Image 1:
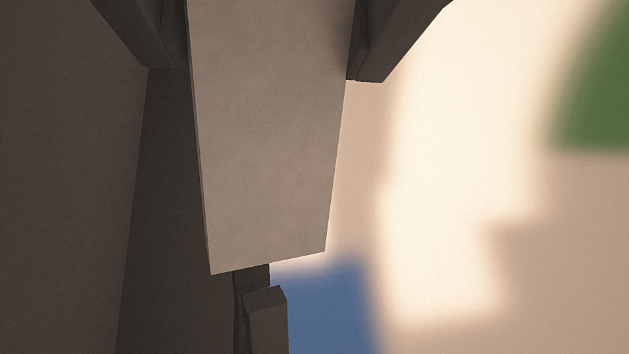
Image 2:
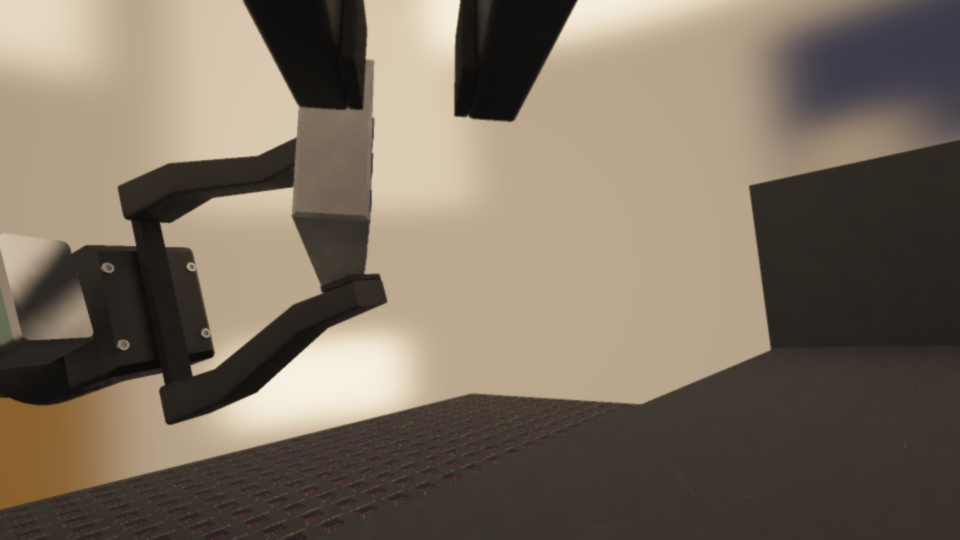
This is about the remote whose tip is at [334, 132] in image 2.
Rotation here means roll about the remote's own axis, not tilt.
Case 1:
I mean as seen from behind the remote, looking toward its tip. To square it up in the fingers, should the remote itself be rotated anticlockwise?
No
